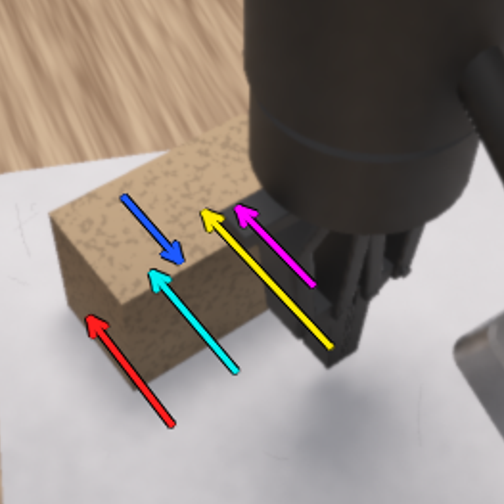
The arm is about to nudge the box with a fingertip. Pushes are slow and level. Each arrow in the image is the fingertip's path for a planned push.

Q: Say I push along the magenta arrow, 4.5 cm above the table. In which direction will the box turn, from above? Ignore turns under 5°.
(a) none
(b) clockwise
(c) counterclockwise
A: c
